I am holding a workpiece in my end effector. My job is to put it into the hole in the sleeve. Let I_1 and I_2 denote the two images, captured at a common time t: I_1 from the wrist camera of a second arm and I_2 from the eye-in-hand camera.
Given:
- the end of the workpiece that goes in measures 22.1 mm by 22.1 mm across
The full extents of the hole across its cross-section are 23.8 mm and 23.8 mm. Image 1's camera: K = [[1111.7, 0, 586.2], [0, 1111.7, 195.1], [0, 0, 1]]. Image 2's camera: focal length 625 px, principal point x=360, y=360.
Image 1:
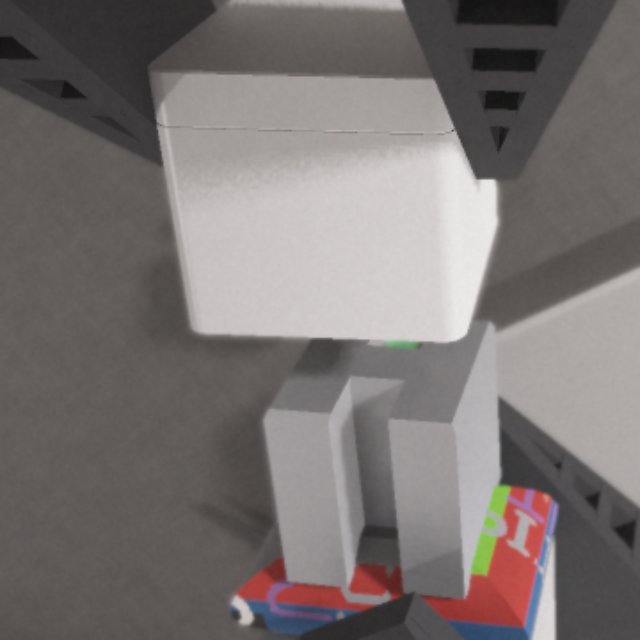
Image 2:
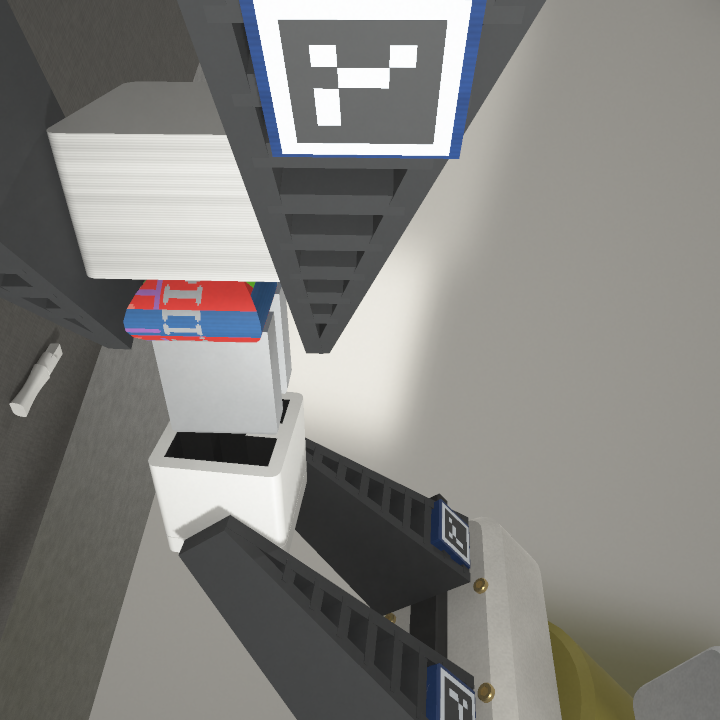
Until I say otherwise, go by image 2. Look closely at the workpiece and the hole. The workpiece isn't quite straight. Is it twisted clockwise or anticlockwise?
anticlockwise
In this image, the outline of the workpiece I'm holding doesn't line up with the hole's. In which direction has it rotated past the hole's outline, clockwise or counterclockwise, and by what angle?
Counterclockwise, 4°.
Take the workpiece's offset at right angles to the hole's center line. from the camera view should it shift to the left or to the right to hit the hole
to the left
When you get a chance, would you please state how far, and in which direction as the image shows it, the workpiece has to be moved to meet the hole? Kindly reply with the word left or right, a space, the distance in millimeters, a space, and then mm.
left 2 mm
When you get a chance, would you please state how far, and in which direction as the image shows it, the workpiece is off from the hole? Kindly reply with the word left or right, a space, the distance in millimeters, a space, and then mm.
right 2 mm
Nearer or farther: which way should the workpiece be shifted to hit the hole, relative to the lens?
Farther
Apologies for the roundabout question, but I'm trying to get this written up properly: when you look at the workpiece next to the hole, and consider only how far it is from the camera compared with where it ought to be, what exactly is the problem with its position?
It's too close to the camera
